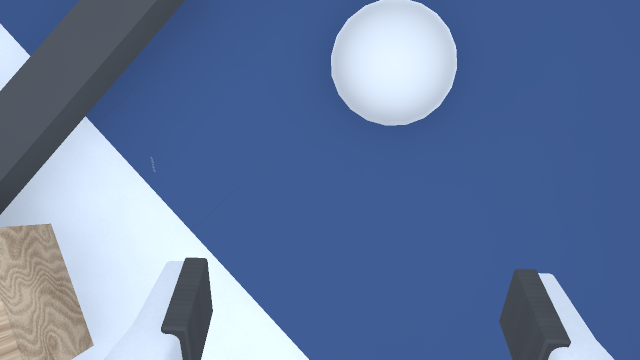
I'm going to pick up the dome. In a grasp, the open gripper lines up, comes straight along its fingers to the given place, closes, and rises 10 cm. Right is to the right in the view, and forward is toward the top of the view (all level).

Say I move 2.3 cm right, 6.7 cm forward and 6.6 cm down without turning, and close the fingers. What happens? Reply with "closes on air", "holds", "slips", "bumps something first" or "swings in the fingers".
slips

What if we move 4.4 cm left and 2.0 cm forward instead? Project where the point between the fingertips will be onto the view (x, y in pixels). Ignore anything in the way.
(166, 204)

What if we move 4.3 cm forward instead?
(357, 101)

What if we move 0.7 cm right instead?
(387, 290)

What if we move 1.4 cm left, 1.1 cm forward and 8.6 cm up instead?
(253, 337)

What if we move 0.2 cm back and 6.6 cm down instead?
(343, 264)
